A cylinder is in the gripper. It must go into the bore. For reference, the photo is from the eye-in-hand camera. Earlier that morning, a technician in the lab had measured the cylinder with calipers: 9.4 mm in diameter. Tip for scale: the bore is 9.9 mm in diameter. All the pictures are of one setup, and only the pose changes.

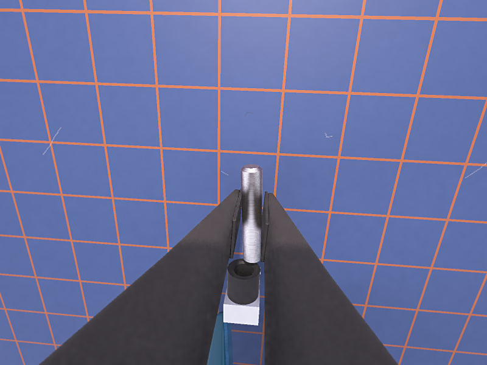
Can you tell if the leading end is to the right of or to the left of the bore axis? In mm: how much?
right, 4 mm

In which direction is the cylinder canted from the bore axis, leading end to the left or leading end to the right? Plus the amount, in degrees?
right, 3°

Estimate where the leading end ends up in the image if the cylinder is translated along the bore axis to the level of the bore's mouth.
(252, 266)

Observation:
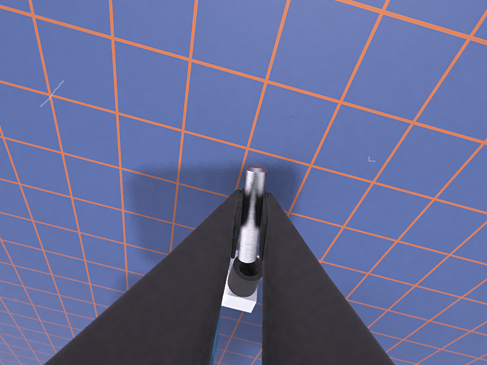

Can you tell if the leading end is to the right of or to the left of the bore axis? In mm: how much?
left, 2 mm

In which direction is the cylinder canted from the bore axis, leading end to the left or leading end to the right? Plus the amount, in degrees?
right, 13°

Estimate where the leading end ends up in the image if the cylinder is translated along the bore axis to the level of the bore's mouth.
(244, 265)

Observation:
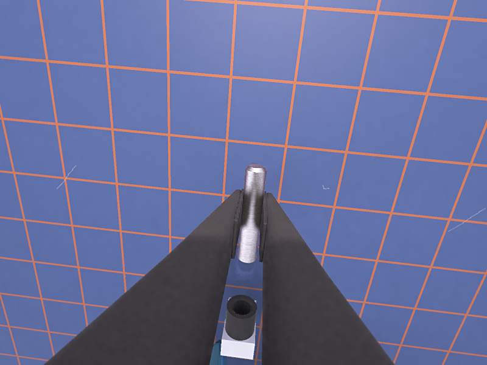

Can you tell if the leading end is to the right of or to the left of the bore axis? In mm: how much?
0 mm

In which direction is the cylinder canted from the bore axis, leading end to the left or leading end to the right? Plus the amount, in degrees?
0°

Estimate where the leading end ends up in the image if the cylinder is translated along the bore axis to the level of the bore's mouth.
(241, 306)

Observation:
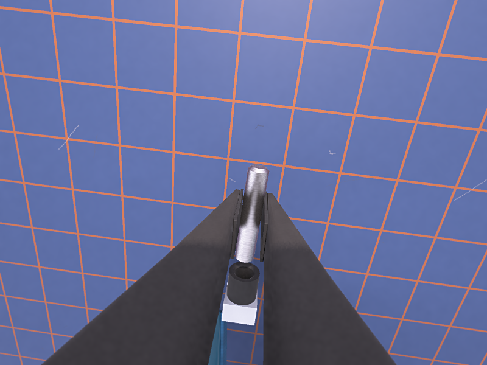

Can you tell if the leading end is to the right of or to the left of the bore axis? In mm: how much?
left, 1 mm

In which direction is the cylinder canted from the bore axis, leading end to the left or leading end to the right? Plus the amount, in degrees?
left, 2°

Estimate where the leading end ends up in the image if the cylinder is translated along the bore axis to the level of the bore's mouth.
(241, 276)

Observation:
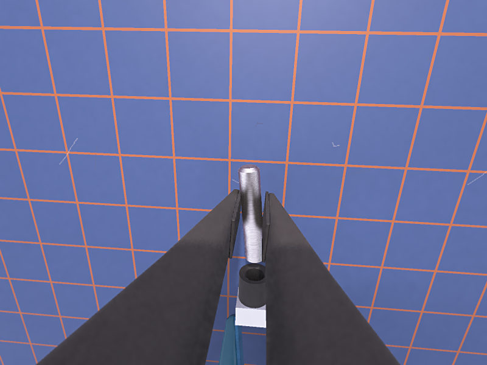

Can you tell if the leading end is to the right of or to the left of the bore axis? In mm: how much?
0 mm

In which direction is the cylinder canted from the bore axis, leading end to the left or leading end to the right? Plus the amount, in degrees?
right, 6°

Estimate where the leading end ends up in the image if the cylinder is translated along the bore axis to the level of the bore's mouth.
(254, 275)

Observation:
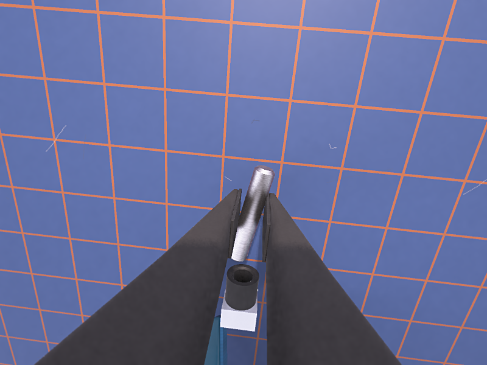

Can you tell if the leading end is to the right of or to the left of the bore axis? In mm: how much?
left, 4 mm

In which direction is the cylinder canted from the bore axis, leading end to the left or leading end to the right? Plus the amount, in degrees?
left, 11°

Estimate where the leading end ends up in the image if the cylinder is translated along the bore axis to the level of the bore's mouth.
(235, 271)

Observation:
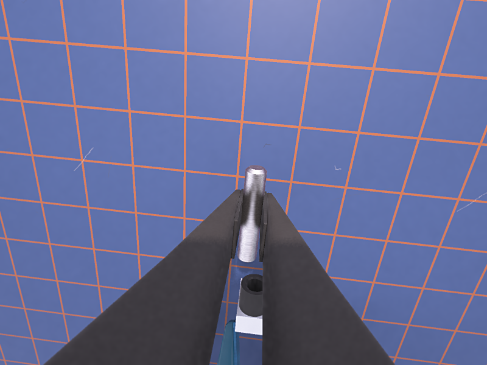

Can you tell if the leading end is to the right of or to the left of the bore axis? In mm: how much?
left, 6 mm

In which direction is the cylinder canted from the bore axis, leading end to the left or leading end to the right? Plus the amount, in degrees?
0°

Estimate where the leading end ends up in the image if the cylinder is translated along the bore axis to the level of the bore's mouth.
(243, 290)

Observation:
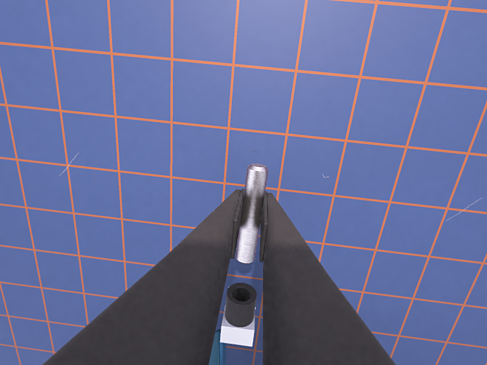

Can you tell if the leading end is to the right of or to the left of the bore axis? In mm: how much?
0 mm

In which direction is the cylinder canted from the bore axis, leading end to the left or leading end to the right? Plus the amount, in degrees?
left, 2°

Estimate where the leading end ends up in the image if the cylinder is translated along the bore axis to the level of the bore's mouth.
(240, 299)
